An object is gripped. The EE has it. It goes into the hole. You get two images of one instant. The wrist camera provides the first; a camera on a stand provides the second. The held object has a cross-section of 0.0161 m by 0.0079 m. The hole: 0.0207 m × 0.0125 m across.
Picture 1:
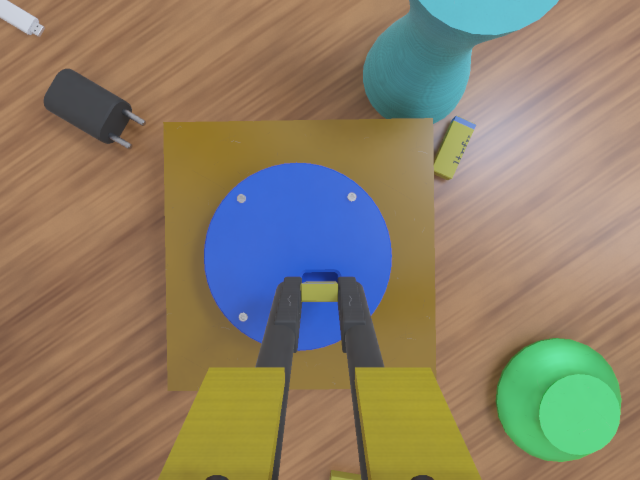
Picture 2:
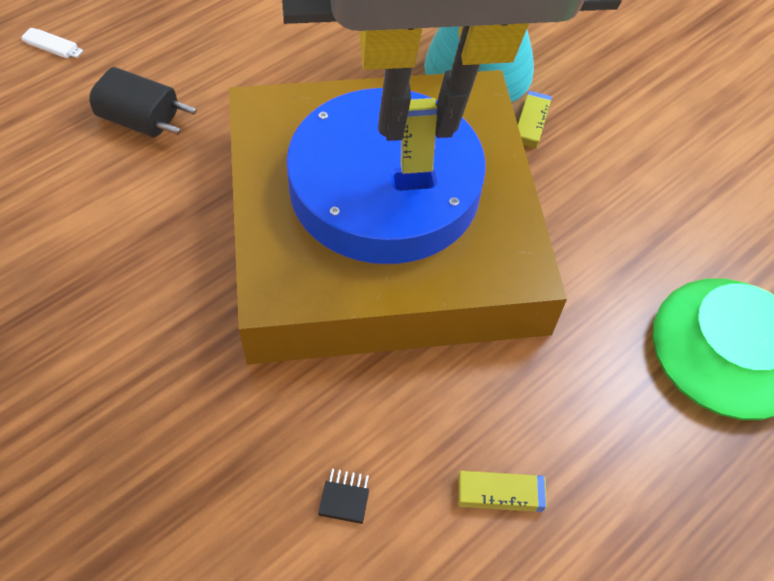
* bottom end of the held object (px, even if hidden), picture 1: [321, 288]
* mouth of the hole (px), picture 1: [320, 283]
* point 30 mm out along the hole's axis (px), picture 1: [320, 290]
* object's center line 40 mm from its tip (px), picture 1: [319, 292]
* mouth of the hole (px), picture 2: [413, 178]
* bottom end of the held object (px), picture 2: [416, 168]
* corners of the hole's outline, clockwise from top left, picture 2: [393, 170], [431, 167], [434, 185], [396, 188]
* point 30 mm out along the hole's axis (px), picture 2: [417, 139]
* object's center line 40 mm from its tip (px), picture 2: [419, 107]
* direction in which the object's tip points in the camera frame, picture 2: [-0.01, 0.61, 0.79]
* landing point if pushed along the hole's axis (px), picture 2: [415, 180]
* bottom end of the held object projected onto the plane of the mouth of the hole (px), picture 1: [321, 286]
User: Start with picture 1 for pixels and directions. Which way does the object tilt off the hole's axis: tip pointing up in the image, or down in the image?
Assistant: down
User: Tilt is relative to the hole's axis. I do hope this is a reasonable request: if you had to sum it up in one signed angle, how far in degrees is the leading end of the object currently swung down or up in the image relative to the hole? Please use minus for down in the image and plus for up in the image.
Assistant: -5°
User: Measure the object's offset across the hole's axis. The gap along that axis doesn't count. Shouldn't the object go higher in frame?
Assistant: Yes
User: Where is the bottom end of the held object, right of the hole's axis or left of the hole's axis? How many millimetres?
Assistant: right, 1 mm
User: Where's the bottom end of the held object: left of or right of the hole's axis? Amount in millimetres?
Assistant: right, 1 mm
